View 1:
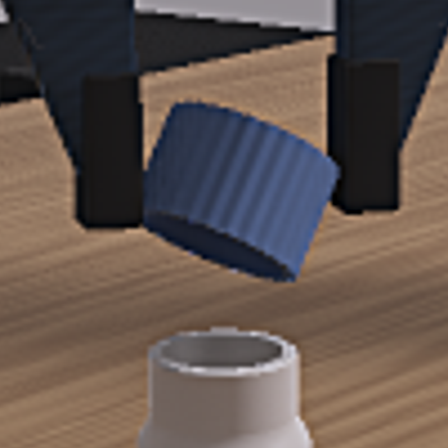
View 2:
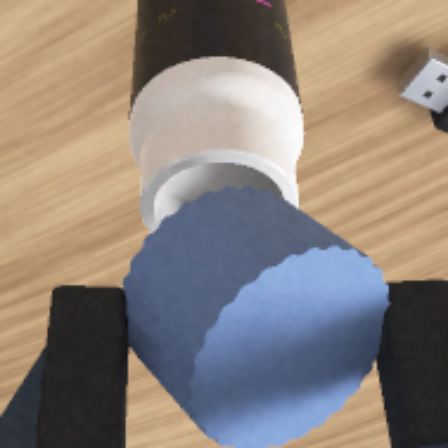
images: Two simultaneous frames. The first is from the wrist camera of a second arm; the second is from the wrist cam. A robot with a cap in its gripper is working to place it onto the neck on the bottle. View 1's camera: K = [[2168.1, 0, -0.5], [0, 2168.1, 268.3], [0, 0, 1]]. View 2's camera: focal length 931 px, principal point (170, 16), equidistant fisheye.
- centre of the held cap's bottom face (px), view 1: (211, 245)
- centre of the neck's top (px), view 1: (221, 350)
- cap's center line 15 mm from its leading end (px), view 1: (249, 154)
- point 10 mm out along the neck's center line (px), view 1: (221, 286)
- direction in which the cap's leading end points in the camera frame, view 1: [-0.39, 0.91, -0.14]
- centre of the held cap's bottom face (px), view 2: (217, 283)
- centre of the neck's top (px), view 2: (219, 208)
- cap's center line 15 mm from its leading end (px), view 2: (284, 343)
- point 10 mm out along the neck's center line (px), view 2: (221, 263)
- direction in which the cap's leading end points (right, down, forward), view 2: [-0.47, -0.24, 0.85]
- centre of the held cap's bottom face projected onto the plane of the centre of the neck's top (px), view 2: (214, 195)
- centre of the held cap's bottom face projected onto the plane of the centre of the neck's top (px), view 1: (212, 345)

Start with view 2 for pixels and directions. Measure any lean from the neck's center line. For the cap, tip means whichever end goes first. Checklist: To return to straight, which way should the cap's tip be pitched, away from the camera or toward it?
The tip should be pitched 18° toward the camera.

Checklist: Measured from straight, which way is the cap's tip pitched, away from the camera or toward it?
The tip is pitched 18° away from the camera.

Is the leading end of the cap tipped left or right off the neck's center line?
left

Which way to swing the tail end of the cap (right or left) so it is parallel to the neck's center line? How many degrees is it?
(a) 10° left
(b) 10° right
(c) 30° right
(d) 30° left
d

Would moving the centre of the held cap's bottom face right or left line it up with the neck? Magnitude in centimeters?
right, 0.1 cm

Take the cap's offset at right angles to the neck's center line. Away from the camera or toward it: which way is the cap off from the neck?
toward

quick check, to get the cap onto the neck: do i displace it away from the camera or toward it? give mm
away from the camera, 3 mm

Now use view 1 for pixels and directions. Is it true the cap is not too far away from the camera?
No
